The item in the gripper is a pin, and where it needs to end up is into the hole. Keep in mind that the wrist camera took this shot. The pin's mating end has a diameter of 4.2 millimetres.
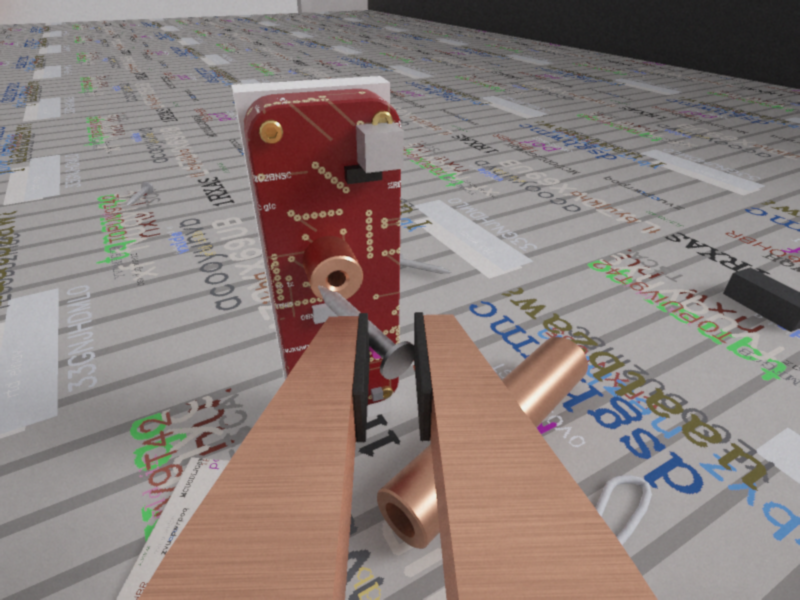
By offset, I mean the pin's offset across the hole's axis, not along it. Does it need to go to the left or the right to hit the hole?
right
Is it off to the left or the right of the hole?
left
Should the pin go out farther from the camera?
Yes
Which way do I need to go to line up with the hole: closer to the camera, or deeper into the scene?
Deeper into the scene.
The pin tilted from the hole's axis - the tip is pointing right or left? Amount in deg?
18° left
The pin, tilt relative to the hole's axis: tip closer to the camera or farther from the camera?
Closer
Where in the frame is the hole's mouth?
(337, 280)
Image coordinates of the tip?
(318, 286)
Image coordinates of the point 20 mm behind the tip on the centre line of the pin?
(365, 329)
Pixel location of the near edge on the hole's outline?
(334, 273)
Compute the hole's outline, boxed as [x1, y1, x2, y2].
[328, 272, 346, 288]
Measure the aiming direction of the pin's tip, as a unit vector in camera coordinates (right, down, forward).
[-0.63, -0.51, 0.58]
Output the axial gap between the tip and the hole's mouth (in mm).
2.1
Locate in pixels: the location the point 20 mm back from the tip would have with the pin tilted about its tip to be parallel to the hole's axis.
(336, 333)
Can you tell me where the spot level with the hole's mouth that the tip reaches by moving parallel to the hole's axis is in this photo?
(317, 282)
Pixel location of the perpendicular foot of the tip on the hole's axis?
(339, 284)
